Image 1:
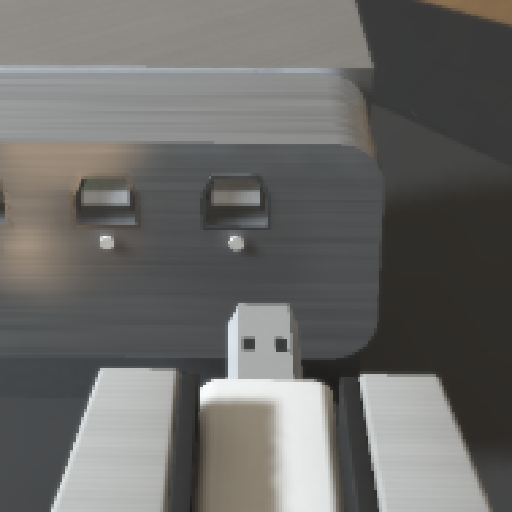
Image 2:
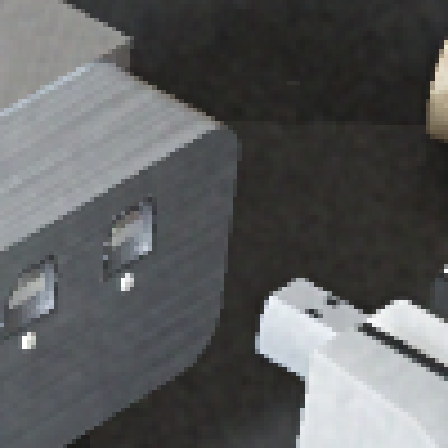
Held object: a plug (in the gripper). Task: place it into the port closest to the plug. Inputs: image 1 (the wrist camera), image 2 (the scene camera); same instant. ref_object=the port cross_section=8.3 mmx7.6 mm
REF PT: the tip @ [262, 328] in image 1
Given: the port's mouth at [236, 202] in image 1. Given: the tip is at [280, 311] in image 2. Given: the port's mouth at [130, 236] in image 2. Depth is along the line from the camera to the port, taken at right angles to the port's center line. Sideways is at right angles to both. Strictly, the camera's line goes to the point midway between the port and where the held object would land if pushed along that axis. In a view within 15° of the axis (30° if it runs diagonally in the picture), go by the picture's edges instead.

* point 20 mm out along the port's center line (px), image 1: [233, 318]
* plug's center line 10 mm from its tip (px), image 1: [265, 407]
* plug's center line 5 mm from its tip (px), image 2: [314, 330]
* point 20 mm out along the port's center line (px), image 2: [264, 312]
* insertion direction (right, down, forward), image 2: [-0.67, -0.36, 0.65]
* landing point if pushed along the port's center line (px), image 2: [147, 236]
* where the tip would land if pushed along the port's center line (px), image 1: [260, 211]
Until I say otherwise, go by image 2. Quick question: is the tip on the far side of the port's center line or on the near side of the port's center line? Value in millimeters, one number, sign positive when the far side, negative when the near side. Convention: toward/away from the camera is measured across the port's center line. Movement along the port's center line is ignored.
+3.5
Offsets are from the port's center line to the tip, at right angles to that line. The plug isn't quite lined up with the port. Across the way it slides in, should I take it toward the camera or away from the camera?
toward
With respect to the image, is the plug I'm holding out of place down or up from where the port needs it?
up
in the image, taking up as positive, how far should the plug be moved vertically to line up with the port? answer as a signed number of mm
-1.0 mm
